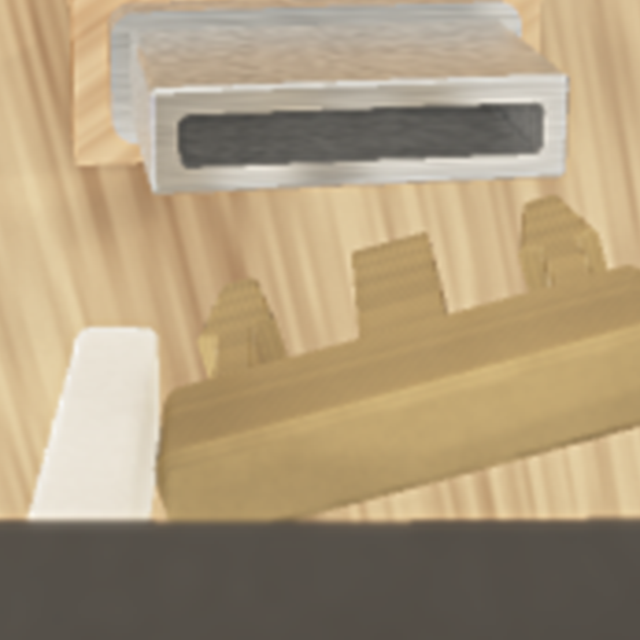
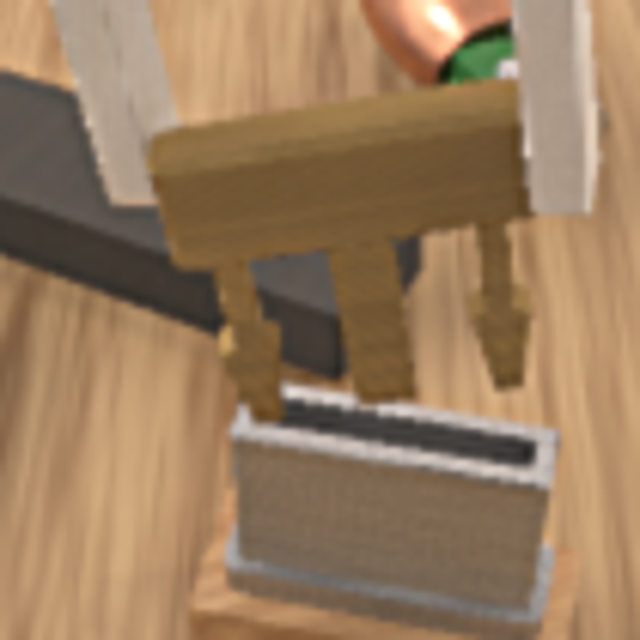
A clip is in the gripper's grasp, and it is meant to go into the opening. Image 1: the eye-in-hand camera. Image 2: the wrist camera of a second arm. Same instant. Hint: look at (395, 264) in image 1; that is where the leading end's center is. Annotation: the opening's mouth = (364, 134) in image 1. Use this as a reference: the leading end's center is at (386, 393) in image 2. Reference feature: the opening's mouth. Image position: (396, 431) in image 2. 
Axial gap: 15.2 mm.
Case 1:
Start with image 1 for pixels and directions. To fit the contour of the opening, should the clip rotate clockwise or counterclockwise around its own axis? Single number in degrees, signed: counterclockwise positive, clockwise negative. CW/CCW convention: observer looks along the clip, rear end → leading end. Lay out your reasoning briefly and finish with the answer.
Across its leading end, its midline runs from (226, 310) to (565, 217)
Matched to the opening, that would run from (219, 263) to (570, 263)
So it's rolled about 16° counterclockwise
Answer: -16
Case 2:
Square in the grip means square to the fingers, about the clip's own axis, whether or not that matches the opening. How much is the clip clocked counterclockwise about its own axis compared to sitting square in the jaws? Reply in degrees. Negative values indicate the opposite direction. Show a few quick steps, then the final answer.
Across its leading end, its midline runs from (226, 310) to (565, 217)
Square in the fingers, that would run from (219, 263) to (570, 263)
So it's rolled about 16° counterclockwise
Answer: 16
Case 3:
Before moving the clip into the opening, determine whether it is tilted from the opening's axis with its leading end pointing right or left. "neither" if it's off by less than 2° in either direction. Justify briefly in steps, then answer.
Leading end at (395, 264)
30 mm back along its center line: (416, 392)
If it were straight, that would be at (475, 391)
The difference has a component of 58.7 px left
At about 12.93 px/mm, that's 58.7 / 12.93 = 4.5 mm
Its rear end leans asin(4.5 / 30) = 9° that way, so its leading end points right
Answer: Right
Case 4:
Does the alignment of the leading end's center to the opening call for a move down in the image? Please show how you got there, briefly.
Leading end at (395, 264), opening at (364, 134)
Gap along the axis ≈ 15.2 mm
Pushed straight in, it lands at (363, 213)
Its miss has a component of 78.5 px down in the image
Scale that way ≈ 9.92 px/mm
Offset = 78.5 / 9.92 = 7.9 mm
Answer: No
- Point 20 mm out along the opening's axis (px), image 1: (408, 195)
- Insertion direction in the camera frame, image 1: [-0.16, -0.31, 0.94]
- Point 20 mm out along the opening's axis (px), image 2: (401, 317)
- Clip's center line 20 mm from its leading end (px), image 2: (363, 262)
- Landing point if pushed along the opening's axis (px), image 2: (383, 477)
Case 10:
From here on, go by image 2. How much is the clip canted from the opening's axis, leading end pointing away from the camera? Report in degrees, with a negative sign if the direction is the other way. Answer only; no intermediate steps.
-2
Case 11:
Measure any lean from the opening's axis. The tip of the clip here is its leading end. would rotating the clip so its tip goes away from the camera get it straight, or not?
yes
